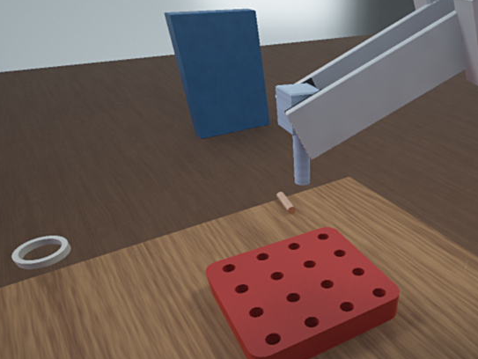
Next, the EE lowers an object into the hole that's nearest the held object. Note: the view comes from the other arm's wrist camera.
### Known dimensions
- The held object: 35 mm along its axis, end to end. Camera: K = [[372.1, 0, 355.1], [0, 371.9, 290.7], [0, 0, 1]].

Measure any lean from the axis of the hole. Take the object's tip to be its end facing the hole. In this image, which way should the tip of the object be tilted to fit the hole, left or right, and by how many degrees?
Right, 2 degrees
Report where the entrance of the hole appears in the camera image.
(311,322)
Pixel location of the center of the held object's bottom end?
(302,181)
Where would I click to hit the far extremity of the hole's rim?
(311,316)
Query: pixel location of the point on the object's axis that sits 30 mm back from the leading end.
(299,102)
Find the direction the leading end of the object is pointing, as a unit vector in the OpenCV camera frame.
[-0.06, 0.75, 0.66]
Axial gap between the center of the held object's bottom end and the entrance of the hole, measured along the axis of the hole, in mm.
84.4 mm
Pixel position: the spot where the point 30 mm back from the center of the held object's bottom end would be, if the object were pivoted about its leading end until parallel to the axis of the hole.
(296,103)
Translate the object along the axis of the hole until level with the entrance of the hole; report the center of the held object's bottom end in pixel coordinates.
(312,321)
